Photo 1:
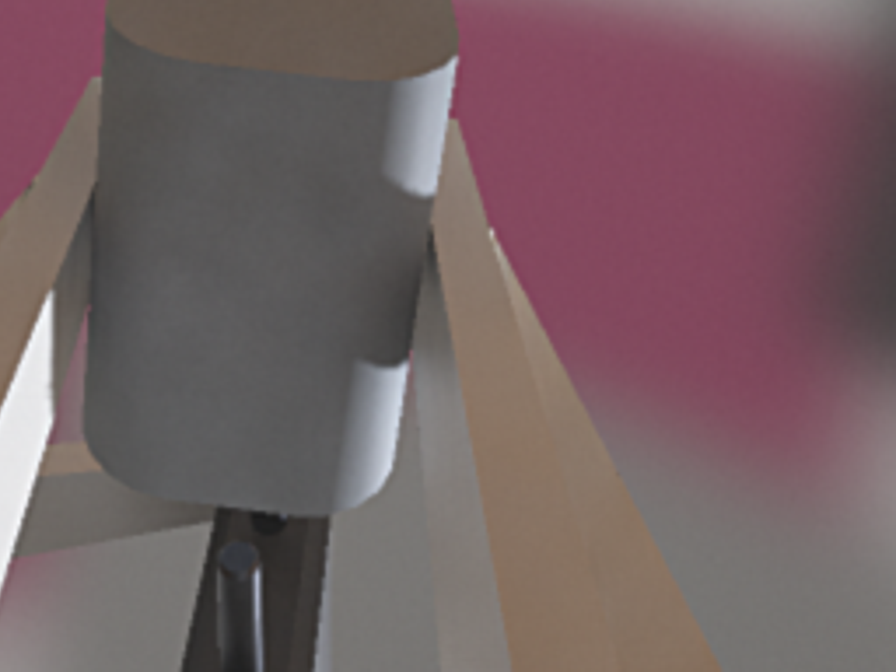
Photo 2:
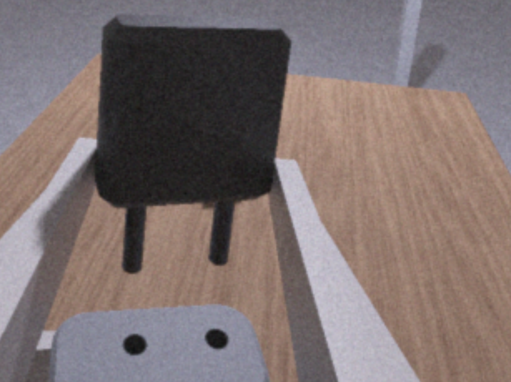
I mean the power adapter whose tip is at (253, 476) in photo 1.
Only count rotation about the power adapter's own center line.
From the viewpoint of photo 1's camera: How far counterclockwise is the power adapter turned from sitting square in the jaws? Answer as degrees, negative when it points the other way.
-18
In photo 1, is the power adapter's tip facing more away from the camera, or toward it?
toward
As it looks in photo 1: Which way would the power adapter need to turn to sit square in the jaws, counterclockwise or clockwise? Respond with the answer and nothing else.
counterclockwise
